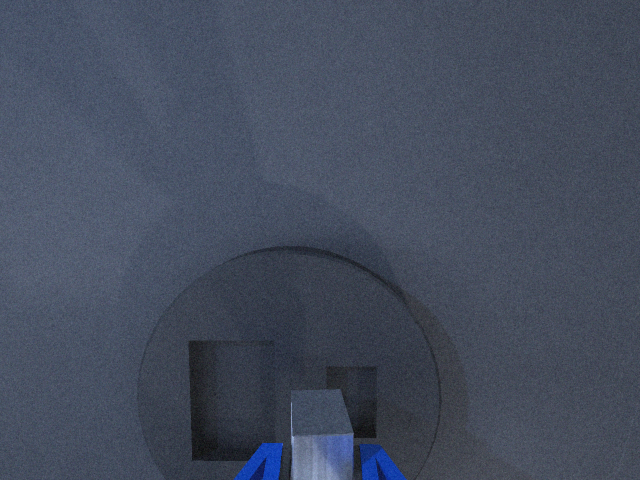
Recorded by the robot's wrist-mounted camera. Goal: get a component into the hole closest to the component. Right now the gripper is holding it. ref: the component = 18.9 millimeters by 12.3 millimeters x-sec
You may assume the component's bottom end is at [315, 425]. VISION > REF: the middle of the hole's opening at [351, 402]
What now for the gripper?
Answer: Swing the component's rear end 5° left, pivoting on its leading end. Move the component 10 mm right. Then push it straight in.

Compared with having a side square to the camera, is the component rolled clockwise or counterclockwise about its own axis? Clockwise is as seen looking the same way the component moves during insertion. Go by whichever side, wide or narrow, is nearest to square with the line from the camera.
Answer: clockwise

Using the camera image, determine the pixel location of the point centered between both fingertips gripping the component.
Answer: [320, 451]

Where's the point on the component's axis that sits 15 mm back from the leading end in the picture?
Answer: [320, 462]

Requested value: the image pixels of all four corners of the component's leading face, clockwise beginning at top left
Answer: [290, 390], [340, 388], [339, 460], [290, 462]

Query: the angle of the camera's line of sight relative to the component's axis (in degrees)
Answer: 29°

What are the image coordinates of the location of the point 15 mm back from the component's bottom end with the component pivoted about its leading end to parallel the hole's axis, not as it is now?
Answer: [314, 463]

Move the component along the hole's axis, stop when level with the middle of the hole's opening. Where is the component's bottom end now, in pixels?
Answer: [316, 403]
